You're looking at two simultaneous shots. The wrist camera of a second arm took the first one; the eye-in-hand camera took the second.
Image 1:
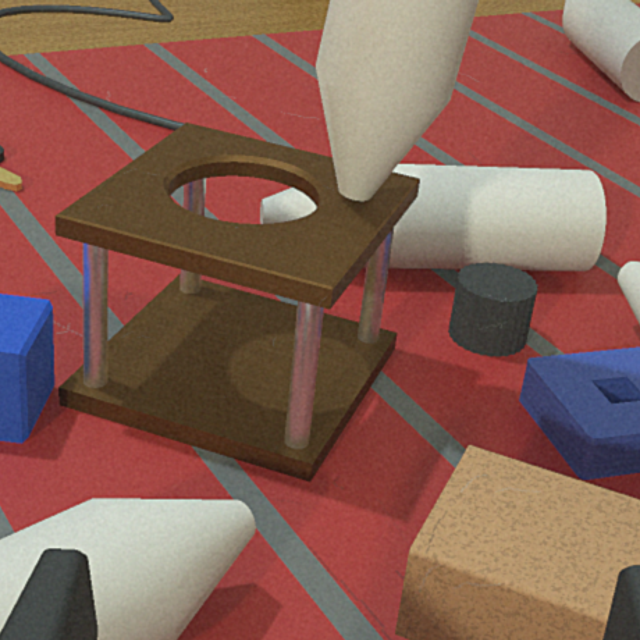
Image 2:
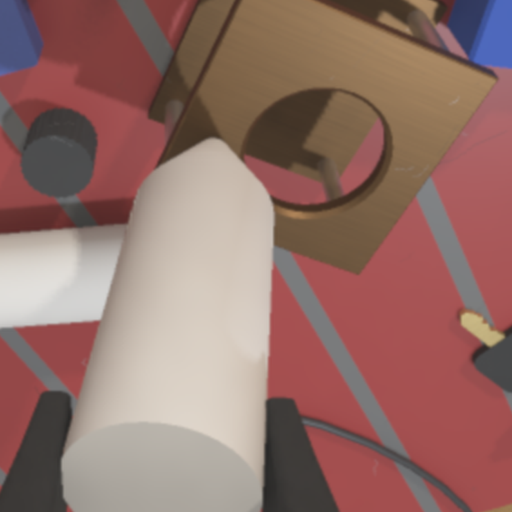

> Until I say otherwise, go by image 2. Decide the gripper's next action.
Swing the held workpiece's rear end 6.8° right, pivoting on its tip. Move the held workpiece 0.022 m right and 0.007 m farther from the camera. Then push it straight in.

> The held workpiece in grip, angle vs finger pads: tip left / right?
right

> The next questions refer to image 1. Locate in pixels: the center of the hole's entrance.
(245, 187)

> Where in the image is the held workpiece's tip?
(354, 193)

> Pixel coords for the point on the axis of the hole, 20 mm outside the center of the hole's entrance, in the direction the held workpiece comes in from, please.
(251, 94)

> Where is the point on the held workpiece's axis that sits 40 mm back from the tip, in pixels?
(403, 3)

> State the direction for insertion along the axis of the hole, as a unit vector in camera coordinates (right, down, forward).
[-0.11, 0.85, 0.52]

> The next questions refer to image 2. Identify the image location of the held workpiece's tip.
(213, 152)

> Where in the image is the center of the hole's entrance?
(316, 156)

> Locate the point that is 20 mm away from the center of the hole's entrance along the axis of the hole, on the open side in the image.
(329, 208)

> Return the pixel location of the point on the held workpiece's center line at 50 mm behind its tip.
(189, 303)

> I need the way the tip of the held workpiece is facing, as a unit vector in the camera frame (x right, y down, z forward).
[0.13, -0.59, 0.80]

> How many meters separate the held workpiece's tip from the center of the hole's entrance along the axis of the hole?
0.001 m

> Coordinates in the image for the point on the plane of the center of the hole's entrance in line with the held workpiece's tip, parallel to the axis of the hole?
(213, 148)

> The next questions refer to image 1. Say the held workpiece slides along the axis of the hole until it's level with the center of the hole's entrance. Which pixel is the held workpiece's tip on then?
(354, 199)

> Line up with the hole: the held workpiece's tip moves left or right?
left

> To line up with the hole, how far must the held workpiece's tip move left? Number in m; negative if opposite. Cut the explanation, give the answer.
0.023

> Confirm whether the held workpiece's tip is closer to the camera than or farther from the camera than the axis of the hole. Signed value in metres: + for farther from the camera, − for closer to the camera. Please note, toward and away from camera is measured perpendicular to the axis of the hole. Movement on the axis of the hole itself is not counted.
-0.001
